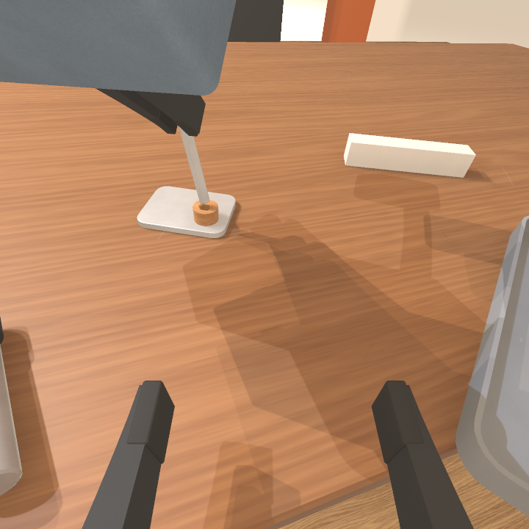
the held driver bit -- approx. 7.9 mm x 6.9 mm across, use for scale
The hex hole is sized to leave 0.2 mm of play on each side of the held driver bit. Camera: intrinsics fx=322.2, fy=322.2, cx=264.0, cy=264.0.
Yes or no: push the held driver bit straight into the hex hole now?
No. Tilt the held driver bit's top 9.1 deg right and 3.9 deg closer to the camera, pivoting on its tip. Roll it 9.8 deg counterclockwise, as seen from its top. Then slide it straight in.
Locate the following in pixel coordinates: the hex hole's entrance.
[205, 206]
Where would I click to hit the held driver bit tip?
[204, 201]
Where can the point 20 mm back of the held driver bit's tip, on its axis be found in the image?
[197, 175]
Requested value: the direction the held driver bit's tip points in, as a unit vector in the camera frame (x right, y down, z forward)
[0.10, 0.73, 0.67]
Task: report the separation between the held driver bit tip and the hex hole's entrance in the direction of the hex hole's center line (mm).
4.3
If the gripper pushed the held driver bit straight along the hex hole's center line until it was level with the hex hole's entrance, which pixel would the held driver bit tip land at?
[205, 206]
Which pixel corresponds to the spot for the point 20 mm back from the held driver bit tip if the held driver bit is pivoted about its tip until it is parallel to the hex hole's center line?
[202, 175]
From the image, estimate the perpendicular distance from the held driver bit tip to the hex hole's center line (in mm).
0.1
